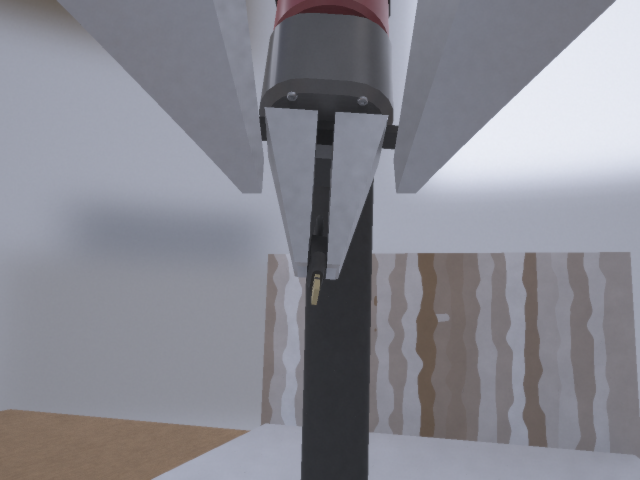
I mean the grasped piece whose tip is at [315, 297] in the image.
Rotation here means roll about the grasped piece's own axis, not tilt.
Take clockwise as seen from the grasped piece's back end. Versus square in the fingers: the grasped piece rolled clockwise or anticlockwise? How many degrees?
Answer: Anticlockwise, 7 degrees
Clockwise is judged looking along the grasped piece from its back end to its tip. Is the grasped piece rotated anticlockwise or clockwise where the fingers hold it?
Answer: Anticlockwise
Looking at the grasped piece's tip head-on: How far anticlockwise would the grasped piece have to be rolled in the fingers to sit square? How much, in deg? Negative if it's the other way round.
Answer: 7
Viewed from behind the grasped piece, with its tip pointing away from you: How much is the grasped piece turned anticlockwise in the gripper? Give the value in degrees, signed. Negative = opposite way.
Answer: 7
